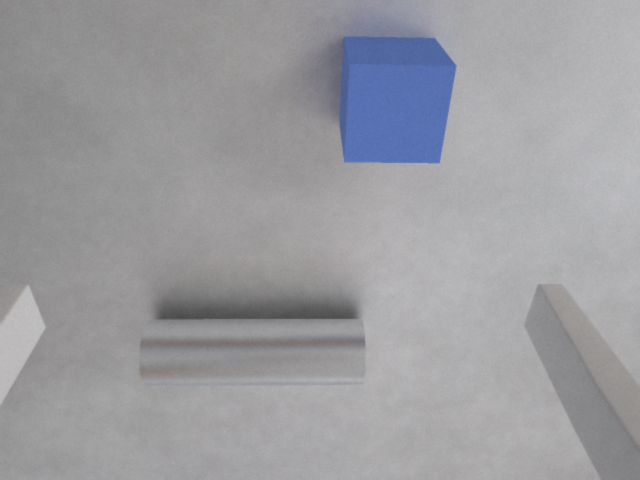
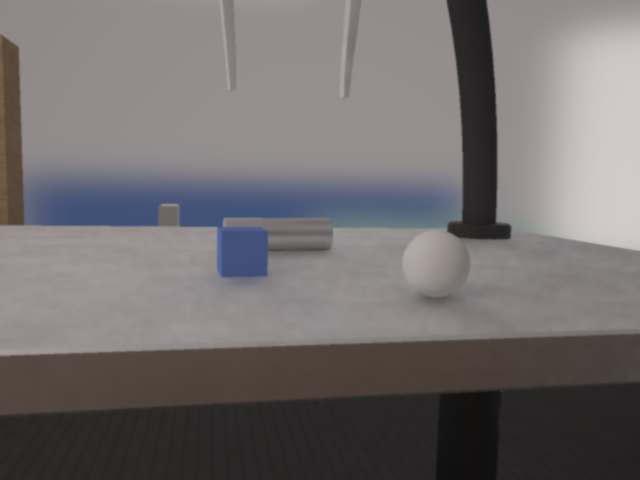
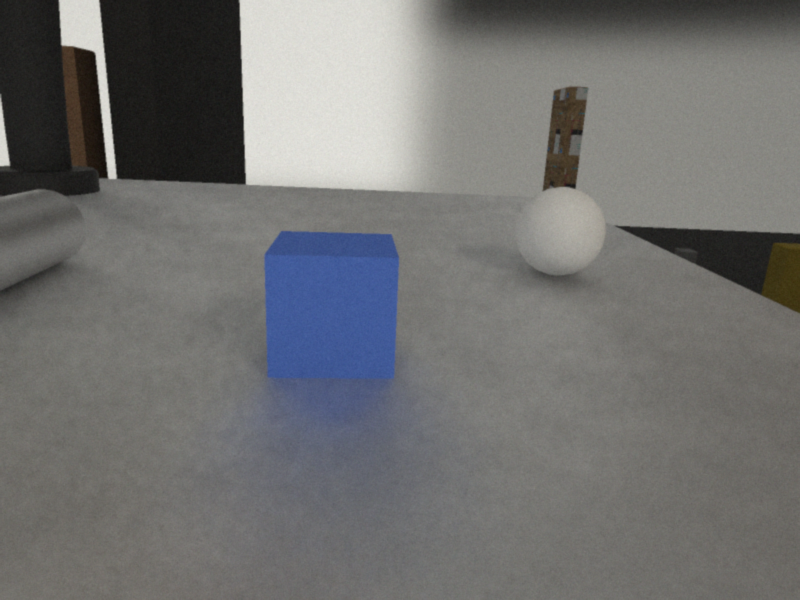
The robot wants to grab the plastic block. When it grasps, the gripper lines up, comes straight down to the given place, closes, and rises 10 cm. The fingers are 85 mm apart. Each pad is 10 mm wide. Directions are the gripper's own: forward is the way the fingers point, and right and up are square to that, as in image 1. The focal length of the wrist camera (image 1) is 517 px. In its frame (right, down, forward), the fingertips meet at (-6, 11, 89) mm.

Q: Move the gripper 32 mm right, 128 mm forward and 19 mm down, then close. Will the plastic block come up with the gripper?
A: Yes.
